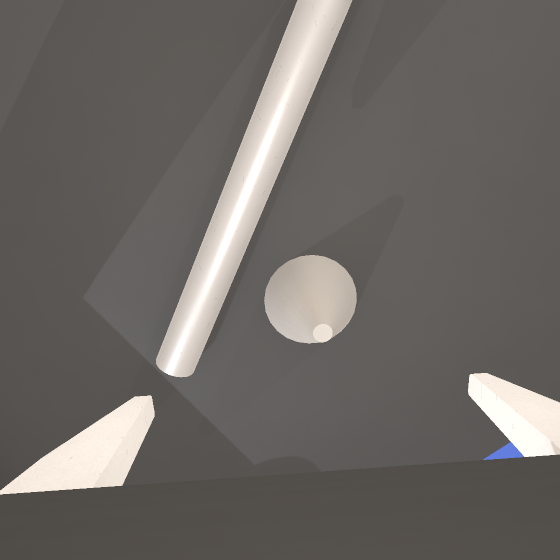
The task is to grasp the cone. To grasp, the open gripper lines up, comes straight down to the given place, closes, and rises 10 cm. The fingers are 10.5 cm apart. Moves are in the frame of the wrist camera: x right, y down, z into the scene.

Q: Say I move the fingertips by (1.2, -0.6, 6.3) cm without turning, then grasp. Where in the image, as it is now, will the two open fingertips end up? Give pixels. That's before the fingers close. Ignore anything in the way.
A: (221, 349) and (425, 336)

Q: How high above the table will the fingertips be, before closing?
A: 3.0 cm

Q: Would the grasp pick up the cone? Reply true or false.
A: false

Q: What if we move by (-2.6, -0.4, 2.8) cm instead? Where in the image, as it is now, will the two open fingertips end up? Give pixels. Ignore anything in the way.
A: (115, 371) and (369, 354)

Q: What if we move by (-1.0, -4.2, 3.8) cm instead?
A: (160, 278) and (398, 263)

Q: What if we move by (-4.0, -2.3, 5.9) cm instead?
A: (117, 316) and (326, 303)
